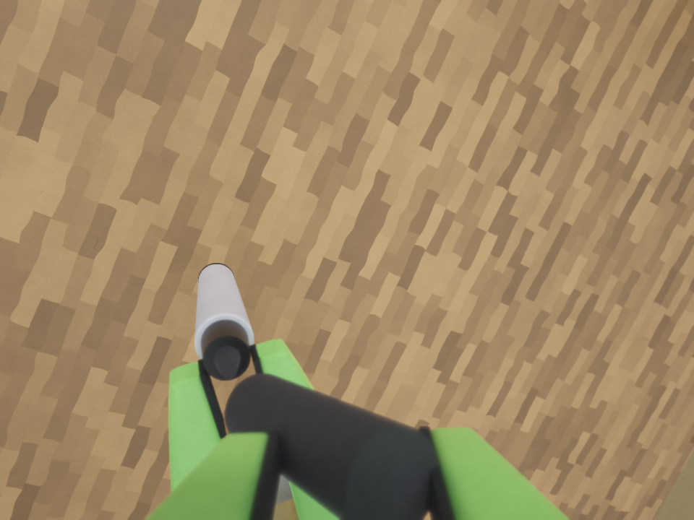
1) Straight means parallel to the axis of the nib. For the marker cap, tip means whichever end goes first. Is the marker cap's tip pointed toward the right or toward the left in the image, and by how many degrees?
Toward the left, 17.7°

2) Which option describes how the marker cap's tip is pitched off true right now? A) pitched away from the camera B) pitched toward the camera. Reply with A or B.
A

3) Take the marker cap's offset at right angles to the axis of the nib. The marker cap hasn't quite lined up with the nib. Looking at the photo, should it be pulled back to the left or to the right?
It should be pulled back to the left.

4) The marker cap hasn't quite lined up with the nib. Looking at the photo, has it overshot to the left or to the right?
It has overshot to the right.

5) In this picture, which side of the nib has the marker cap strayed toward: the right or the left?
It has strayed toward the right.

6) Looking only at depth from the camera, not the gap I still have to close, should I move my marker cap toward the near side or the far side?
Toward the near side.
